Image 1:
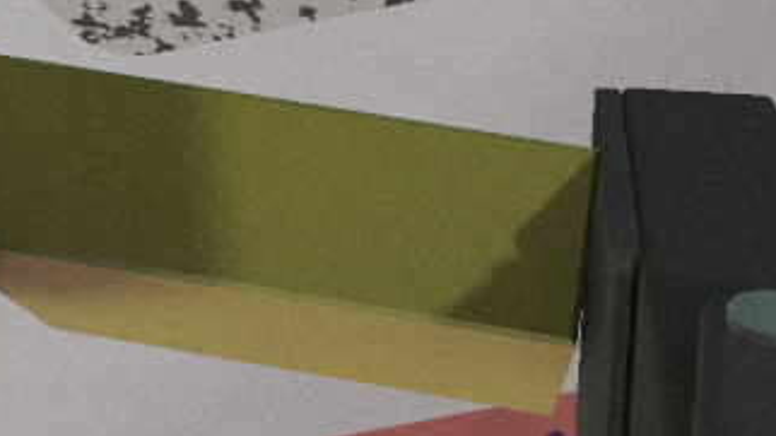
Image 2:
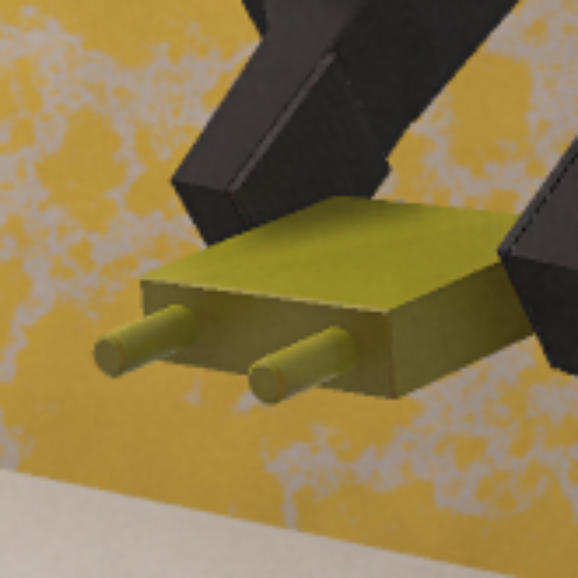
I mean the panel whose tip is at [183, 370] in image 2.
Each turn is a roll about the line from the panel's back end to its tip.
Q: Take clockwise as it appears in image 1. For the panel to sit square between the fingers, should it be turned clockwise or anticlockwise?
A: anticlockwise
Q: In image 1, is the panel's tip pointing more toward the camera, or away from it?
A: away
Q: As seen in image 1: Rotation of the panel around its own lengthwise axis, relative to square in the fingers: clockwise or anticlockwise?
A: clockwise
